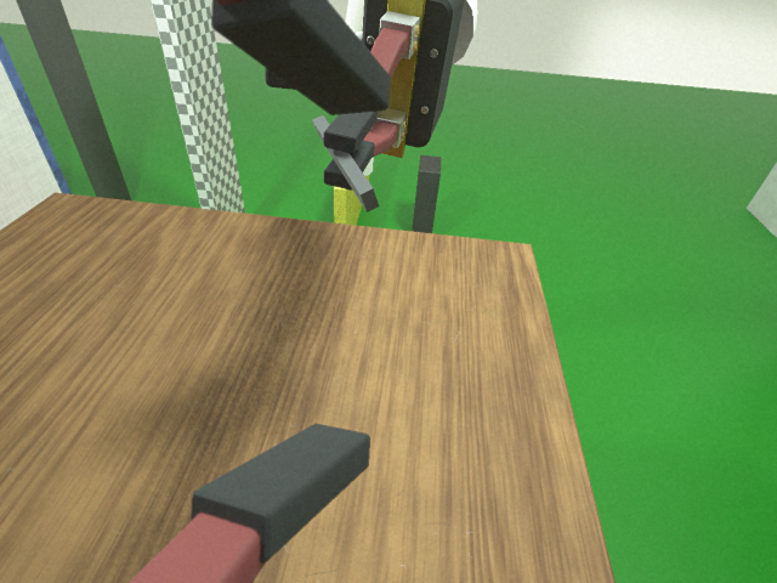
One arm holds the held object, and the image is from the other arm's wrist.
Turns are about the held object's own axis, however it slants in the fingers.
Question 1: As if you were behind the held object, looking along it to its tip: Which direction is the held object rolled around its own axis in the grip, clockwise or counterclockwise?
Clockwise
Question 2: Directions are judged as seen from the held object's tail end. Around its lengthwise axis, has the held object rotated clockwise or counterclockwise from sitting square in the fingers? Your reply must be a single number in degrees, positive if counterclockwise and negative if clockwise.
-21
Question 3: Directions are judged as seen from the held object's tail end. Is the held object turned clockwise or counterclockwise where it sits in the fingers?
Clockwise
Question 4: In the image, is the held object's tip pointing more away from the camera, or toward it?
Toward
